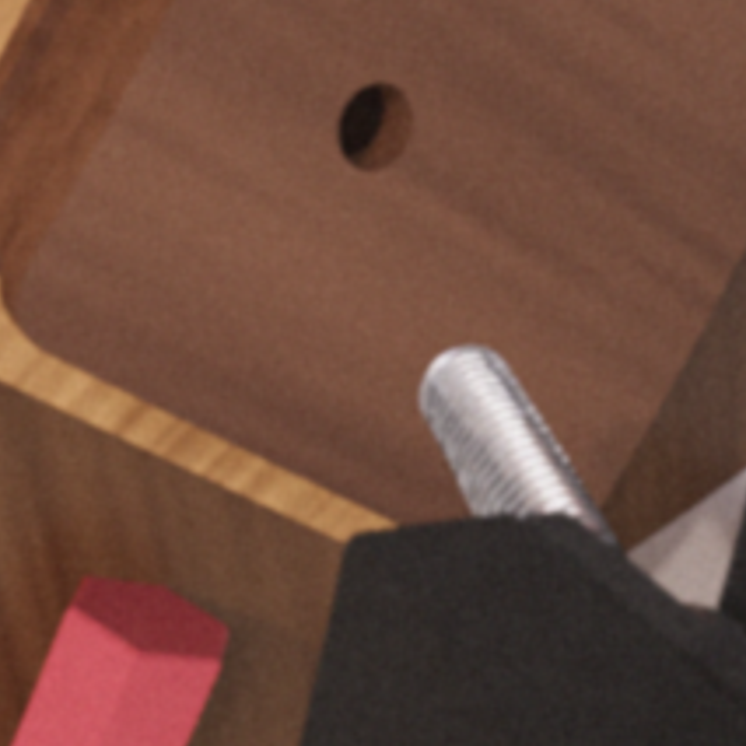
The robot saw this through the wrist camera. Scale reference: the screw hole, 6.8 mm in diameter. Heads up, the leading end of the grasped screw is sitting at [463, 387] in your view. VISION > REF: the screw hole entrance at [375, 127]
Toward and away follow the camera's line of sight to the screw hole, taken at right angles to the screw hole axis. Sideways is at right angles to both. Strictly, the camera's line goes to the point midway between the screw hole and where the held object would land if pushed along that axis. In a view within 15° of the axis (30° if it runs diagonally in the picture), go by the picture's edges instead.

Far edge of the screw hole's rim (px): [406, 146]
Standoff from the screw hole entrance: 26.1 mm
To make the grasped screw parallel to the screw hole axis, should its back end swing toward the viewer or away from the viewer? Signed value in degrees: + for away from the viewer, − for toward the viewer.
11
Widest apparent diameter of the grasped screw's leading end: 95 px
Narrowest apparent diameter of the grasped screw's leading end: 77 px
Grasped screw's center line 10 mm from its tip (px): [509, 467]
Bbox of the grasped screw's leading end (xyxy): [419, 344, 506, 429]
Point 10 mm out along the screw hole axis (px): [443, 159]
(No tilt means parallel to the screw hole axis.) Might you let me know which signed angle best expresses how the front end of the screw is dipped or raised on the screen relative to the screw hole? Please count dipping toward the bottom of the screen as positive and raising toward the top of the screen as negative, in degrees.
-11°
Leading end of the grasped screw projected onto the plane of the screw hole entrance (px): [284, 261]
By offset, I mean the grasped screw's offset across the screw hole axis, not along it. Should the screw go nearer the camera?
No
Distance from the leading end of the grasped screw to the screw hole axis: 12.2 mm
